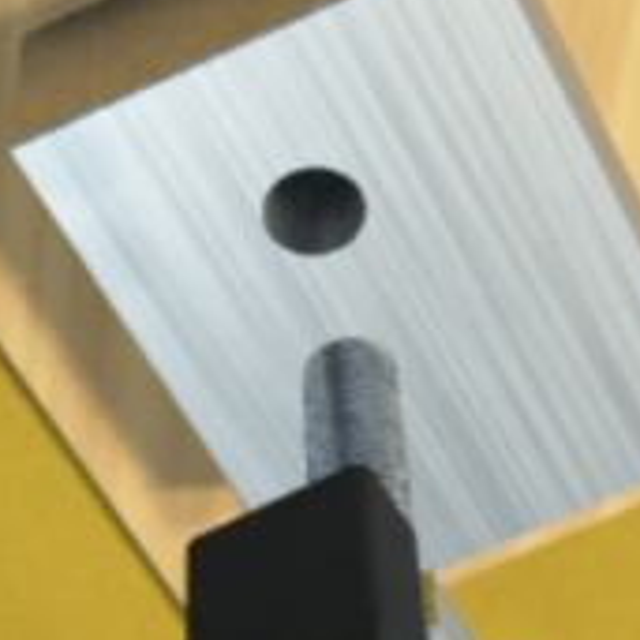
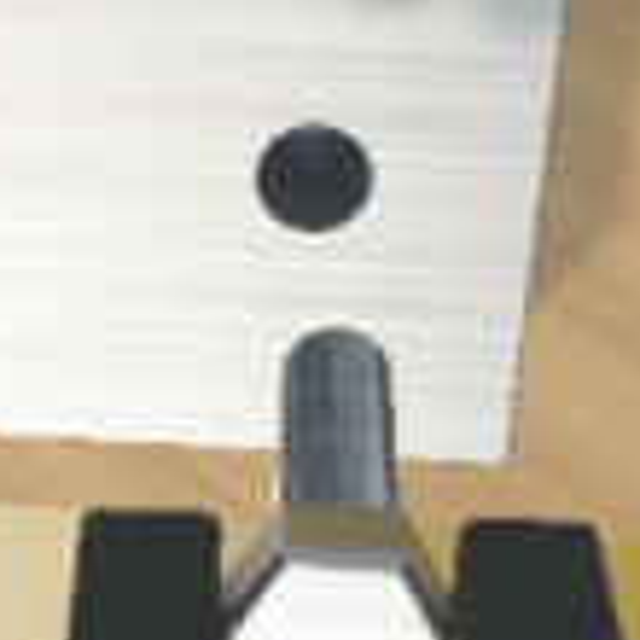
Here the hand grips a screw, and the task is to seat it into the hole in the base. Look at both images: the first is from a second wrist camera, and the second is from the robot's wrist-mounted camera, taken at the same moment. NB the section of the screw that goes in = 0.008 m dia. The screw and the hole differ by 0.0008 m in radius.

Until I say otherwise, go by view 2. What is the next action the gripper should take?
Move the screw 0.8 mm left and 2.8 mm to the near side. Then push it straight in.
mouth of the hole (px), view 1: [314, 211]
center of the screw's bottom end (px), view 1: [351, 373]
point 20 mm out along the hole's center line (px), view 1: [323, 339]
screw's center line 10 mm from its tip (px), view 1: [357, 455]
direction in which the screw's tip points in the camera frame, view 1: [-0.10, -0.52, 0.85]
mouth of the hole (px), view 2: [314, 178]
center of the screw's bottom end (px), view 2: [336, 374]
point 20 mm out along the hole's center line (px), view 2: [320, 289]
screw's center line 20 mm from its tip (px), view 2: [336, 518]
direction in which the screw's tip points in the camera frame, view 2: [0.02, -0.40, 0.92]
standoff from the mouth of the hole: 27.9 mm
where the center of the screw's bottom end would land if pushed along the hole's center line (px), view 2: [325, 209]
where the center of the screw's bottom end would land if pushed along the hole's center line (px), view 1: [335, 190]
